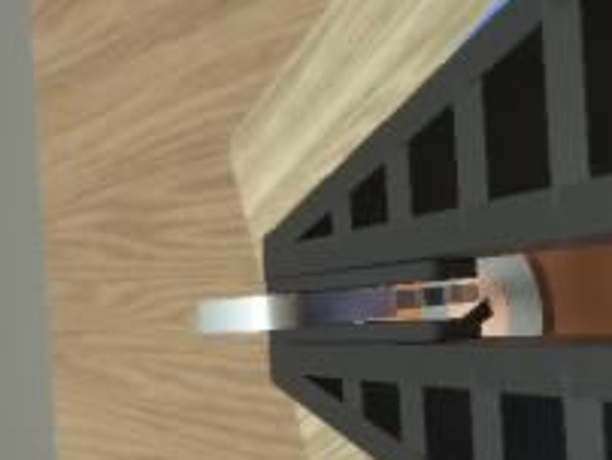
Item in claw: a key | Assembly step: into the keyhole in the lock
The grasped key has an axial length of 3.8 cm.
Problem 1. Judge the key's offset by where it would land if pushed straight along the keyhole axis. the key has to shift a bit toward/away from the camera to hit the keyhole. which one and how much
away, 2 mm

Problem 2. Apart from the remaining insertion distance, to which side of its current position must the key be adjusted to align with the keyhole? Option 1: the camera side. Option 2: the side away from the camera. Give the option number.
2

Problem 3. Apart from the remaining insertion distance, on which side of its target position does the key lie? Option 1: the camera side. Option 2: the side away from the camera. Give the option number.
1

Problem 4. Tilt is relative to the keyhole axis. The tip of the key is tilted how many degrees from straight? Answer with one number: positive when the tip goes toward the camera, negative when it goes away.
-6°

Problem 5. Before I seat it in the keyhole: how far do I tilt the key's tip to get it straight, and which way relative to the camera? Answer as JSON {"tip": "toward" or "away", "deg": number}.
{"tip": "toward", "deg": 6}

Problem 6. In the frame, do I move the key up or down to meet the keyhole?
down

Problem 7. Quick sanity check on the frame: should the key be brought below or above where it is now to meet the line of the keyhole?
Below

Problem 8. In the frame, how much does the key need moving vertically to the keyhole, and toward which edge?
3 mm, toward the bottom edge

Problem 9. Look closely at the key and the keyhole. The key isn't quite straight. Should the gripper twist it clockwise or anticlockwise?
anticlockwise
